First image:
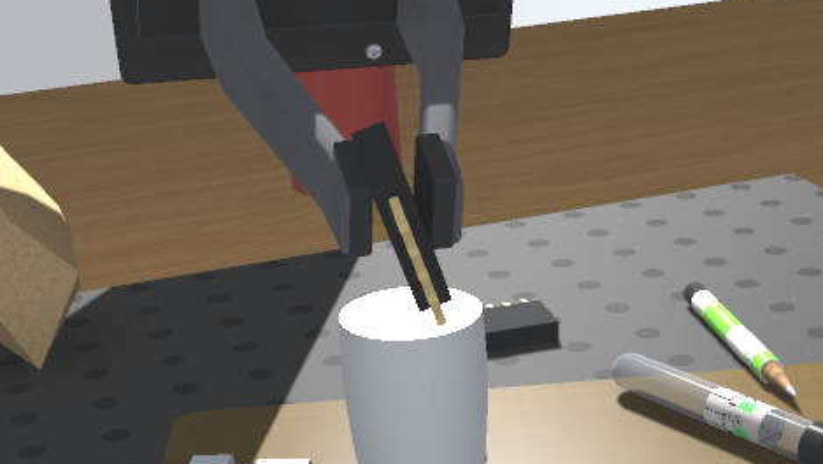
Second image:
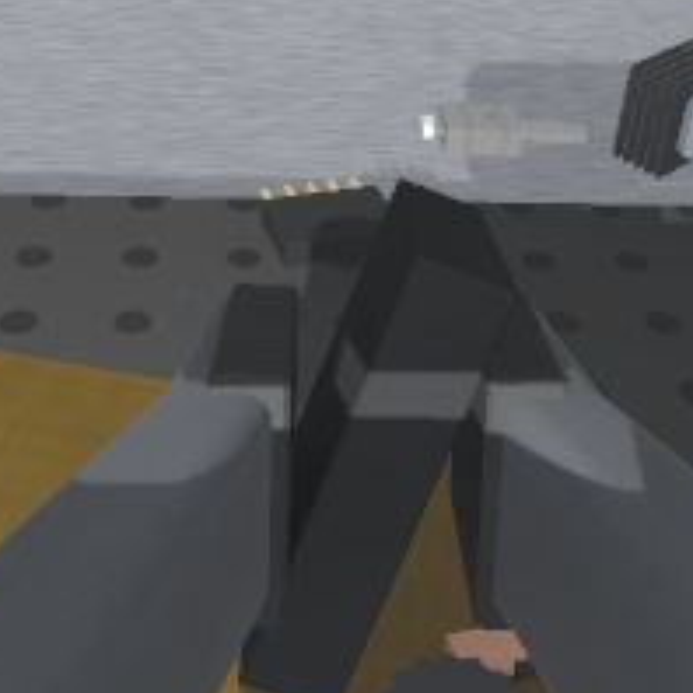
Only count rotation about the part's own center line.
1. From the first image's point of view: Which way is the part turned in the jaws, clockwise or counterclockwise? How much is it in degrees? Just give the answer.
counterclockwise, 20°
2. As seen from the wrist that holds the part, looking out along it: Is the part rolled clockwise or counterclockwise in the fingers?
clockwise
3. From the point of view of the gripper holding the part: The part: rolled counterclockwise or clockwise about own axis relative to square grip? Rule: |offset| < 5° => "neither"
clockwise
